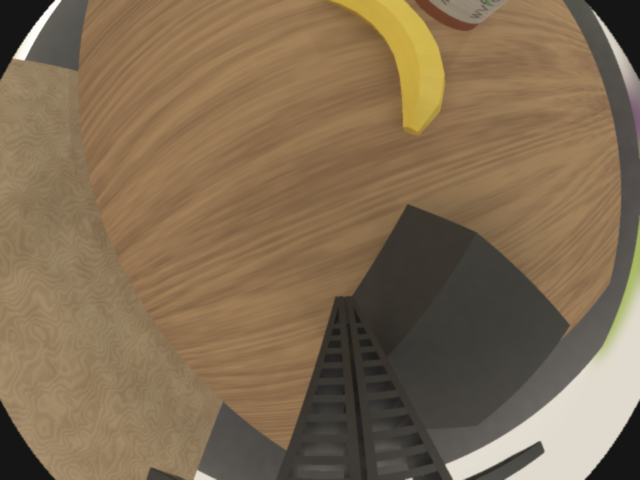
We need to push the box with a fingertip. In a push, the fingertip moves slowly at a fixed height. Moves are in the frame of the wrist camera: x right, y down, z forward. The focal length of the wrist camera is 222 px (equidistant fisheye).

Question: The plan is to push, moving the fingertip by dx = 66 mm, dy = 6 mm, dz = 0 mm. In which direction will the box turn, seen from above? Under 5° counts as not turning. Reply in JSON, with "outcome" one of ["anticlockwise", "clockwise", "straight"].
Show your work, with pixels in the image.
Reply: The push goes from (343, 302) to (447, 304).
In the image, it goes mostly right.
The center of mass is at (460, 342). Projected to the push's height, it's at (464, 347).
The push's line passes above the center of mass.
Pushing right, above the center of mass, turns it clockwise.
Answer: {"outcome": "clockwise"}
